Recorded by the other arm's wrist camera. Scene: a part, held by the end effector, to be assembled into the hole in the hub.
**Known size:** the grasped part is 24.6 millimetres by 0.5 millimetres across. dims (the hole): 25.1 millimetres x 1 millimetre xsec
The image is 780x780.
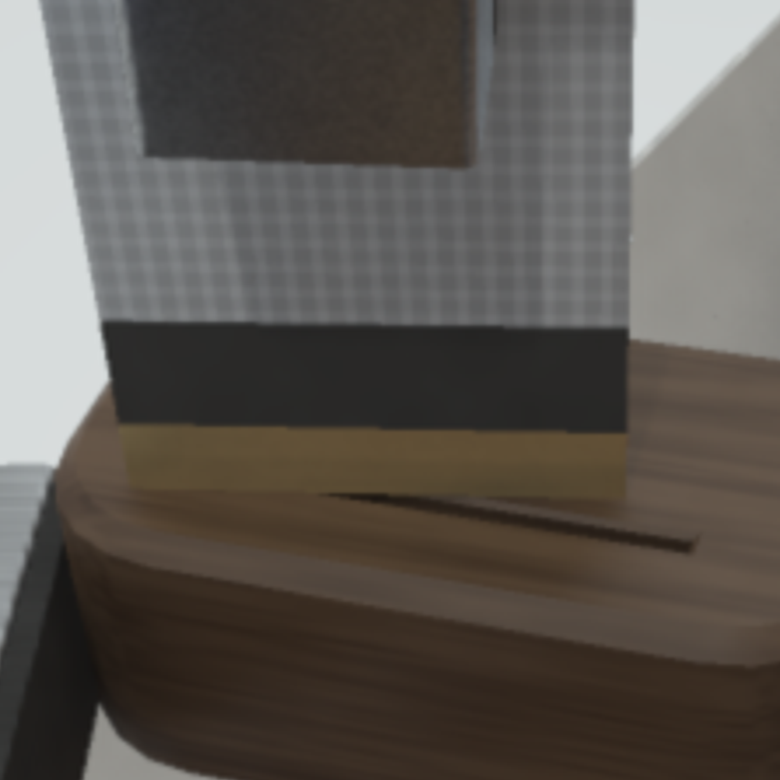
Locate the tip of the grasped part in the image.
[375, 490]

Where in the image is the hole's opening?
[439, 502]

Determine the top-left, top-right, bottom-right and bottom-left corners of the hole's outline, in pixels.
[206, 458], [691, 536], [687, 549], [199, 470]

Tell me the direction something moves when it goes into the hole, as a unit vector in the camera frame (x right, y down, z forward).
[0.04, 0.72, 0.69]

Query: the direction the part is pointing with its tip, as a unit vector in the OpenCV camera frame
[0.04, 0.72, 0.69]

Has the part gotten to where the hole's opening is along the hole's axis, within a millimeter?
Yes

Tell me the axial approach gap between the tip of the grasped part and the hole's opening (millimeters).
0.2 mm

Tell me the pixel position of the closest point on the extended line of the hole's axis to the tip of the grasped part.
[439, 499]

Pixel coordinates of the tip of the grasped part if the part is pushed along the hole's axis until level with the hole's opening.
[376, 493]

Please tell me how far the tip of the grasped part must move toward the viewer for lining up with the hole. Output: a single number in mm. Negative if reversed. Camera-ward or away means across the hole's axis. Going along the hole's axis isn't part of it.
1.0

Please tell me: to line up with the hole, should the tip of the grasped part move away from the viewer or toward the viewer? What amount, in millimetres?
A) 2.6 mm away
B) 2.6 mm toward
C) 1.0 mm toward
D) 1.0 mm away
C

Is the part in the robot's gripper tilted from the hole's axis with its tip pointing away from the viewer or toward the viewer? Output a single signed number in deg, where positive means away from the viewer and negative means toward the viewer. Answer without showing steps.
0

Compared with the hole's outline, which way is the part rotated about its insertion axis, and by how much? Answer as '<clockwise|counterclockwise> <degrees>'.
counterclockwise 12

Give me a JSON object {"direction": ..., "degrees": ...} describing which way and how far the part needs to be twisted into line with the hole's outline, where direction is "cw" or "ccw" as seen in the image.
{"direction": "cw", "degrees": 12}

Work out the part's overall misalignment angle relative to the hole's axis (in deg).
0°
